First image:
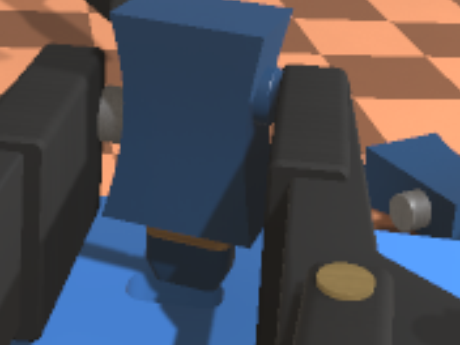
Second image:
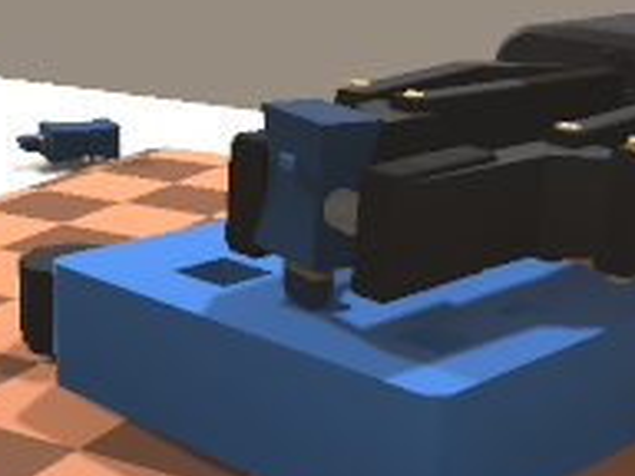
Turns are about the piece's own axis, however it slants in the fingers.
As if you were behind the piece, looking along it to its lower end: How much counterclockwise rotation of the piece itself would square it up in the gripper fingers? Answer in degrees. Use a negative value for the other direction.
13

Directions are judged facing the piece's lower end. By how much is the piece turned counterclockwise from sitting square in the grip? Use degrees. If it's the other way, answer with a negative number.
13
